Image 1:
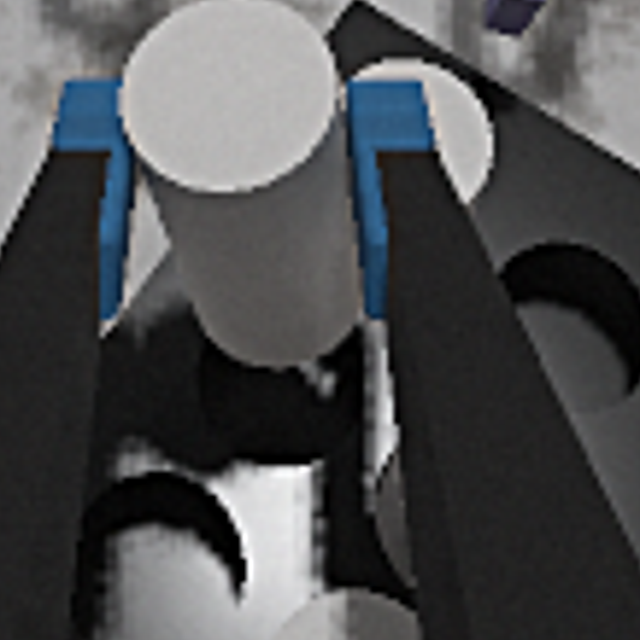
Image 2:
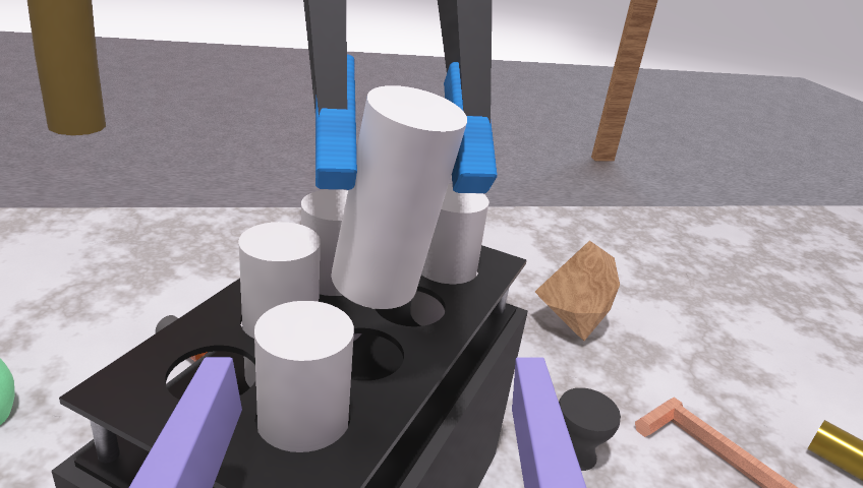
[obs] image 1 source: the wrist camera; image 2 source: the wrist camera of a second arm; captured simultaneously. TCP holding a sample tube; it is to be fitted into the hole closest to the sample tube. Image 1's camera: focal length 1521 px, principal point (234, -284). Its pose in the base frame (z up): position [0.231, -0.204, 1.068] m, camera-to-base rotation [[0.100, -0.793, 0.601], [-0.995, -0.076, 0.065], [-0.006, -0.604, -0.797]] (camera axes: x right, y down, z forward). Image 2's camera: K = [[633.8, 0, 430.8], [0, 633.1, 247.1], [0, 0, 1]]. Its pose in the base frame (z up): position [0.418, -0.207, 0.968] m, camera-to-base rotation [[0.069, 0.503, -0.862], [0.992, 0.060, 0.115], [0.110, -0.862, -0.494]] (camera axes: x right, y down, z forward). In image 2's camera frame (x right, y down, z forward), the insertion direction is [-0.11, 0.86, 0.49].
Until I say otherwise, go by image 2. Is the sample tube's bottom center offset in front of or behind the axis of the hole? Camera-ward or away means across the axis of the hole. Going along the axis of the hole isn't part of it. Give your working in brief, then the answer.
Image 2: bottom at (373, 283), hole at (363, 353)
Image 1: bottom at (279, 280), hole at (281, 376)
Let g be the gap along the axis, d the offset away from image 2's camera, and s the offset to the right in image 2
s ≈ 1.2 mm
In image 2 it looks 17.1 mm out along the axis: 0.77 g + 0.64 d = 17.1
In image 1 it looks 10.5 mm out along the axis: 0.23 g - 0.97 d + 0.03 s = 10.5
Solving: g = 26.0 mm, d = -4.6 mm
So: In front
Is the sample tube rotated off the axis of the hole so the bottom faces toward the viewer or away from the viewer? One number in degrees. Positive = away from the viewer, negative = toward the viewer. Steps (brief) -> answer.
If it were straight, the sample tube would be seen about 57° from end-on
It's seen about 52° from end-on
Its rear end leans 57 - 52 = 5° toward the viewer, so its bottom points away from the viewer
So: 5
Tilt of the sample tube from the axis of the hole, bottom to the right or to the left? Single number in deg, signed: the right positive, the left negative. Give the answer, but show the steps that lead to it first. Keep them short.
Bottom at (373, 283)
30 mm back along its center line: (400, 178)
If it were straight, that would be at (382, 171)
The difference has a component of 18.0 px to the right
At about 4.52 px/mm, that's 18.0 / 4.52 = 4.0 mm
Its rear end leans asin(4.0 / 30) = 8° that way, so its bottom points to the left
So: -8
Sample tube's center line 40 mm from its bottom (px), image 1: (237, 122)
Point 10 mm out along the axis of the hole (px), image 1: (283, 356)
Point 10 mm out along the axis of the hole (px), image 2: (365, 323)
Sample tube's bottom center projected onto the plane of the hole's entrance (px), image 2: (367, 364)
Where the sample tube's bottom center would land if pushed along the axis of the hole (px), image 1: (276, 339)
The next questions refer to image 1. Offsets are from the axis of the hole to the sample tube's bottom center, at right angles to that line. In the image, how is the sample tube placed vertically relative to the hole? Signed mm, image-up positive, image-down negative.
+4.7 mm
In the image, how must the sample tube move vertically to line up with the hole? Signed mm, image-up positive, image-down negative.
-4.7 mm
